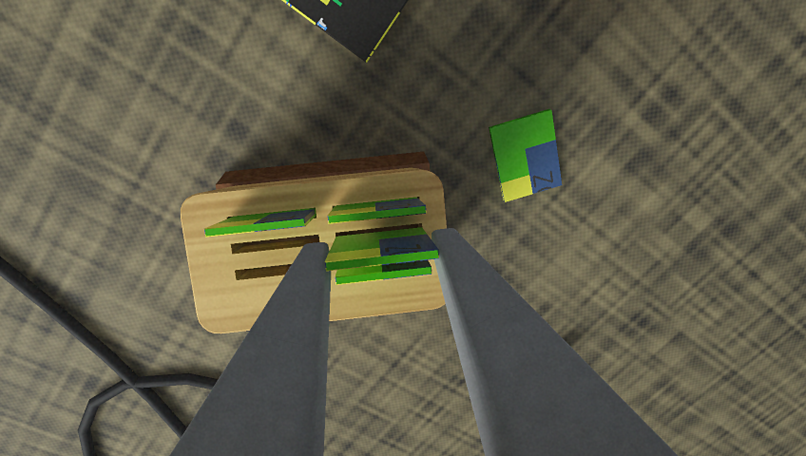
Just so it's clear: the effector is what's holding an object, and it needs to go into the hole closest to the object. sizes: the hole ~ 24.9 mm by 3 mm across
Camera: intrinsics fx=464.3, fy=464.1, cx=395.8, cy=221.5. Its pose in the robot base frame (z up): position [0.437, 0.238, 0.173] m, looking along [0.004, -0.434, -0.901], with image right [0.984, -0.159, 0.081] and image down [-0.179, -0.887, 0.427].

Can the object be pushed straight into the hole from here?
Yes. It's lined up and straight, so push it straight in.
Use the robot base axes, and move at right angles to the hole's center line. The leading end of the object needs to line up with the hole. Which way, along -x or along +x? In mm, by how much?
0 mm
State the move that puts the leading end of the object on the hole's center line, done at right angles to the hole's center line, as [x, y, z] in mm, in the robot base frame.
[0.0, 0.1, 0.0]
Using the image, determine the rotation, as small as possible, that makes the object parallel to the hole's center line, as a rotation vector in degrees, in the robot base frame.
[0, 0, 0]
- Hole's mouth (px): (379, 233)
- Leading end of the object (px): (379, 235)
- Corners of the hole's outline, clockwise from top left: (335, 232), (421, 223), (422, 233), (336, 242)
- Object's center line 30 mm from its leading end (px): (382, 258)
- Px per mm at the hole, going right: 3.5
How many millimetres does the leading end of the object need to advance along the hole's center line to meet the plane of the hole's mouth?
Unclear when looking along the axis: about 0 to 14 mm. A side view would help.
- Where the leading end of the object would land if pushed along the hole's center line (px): (379, 233)
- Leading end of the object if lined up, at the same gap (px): (379, 235)
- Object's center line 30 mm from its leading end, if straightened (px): (381, 258)
